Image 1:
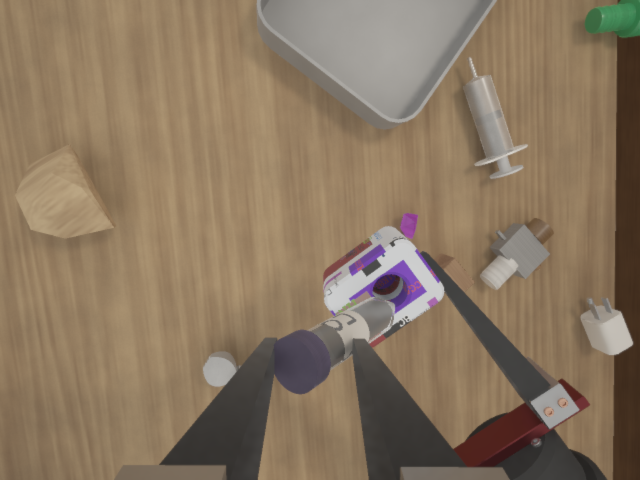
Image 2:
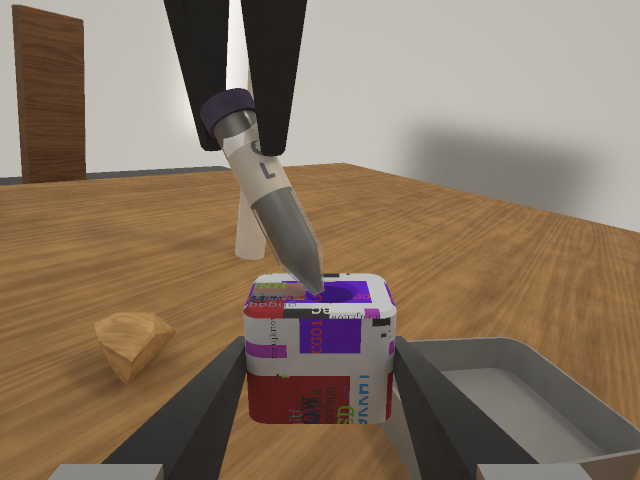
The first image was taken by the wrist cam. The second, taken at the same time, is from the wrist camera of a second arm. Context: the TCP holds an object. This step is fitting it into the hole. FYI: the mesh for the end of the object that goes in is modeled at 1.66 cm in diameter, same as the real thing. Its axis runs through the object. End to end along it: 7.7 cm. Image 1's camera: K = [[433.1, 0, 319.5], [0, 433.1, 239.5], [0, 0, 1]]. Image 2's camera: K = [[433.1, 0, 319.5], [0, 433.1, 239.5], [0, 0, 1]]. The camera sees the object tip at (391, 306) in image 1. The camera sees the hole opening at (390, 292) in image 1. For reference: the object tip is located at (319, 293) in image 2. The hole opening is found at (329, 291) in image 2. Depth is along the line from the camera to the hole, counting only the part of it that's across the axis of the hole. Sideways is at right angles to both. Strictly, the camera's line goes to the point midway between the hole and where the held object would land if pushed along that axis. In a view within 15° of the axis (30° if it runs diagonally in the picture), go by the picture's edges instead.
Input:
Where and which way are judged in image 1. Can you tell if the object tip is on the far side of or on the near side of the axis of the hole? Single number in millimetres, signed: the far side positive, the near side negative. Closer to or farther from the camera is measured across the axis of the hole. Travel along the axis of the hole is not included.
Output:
5.9
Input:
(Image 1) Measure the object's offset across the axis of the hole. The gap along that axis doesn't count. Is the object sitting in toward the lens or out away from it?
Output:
out
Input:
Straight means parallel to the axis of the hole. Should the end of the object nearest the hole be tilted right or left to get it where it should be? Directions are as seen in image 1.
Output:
left
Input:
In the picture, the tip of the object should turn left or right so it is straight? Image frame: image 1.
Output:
left
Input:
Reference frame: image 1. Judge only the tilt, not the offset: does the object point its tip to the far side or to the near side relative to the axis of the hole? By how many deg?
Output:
Far side, 19.0°
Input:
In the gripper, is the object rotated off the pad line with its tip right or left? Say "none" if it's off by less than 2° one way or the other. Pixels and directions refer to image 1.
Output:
Right
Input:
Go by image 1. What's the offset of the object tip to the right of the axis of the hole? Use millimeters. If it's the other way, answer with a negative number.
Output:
-3.0
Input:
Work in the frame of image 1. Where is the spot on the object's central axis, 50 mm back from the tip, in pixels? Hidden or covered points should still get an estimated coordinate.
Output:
(335, 340)
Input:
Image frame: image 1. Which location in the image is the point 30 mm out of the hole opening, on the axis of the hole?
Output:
(403, 314)
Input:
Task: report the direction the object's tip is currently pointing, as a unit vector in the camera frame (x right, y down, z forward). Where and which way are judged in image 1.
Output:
[0.56, -0.14, 0.81]
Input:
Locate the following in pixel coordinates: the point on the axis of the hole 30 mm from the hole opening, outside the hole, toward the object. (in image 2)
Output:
(330, 209)
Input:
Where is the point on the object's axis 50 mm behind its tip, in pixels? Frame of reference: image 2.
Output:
(257, 168)
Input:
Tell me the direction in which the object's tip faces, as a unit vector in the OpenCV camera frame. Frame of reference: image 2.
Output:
[0.45, 0.89, -0.10]
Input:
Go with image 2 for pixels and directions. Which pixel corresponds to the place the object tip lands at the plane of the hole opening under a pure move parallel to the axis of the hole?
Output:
(319, 297)
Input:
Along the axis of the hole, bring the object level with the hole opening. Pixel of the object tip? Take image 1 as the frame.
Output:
(390, 305)
